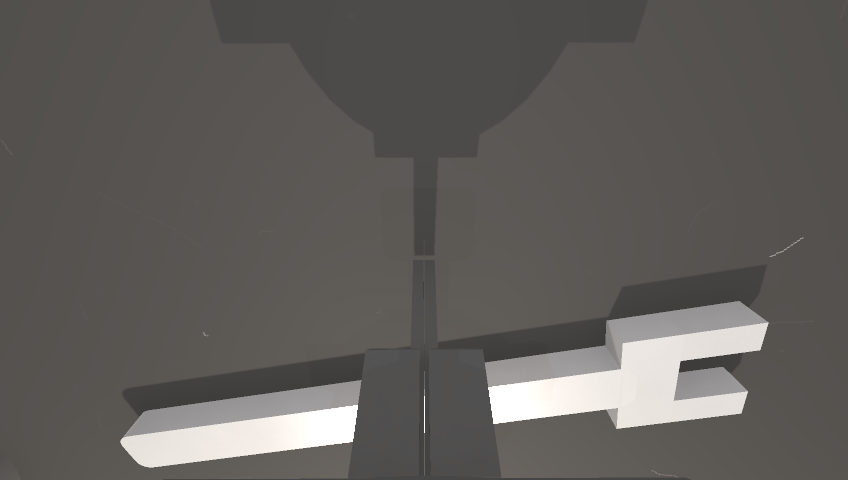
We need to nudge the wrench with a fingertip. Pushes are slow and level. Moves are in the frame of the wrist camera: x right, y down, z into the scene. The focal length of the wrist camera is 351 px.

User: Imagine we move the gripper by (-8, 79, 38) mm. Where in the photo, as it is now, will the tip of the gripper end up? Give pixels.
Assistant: (406, 440)

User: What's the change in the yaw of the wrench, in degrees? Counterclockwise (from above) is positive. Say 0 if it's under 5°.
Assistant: 17

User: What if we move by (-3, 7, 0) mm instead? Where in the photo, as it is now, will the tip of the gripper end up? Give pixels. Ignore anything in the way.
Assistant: (416, 293)
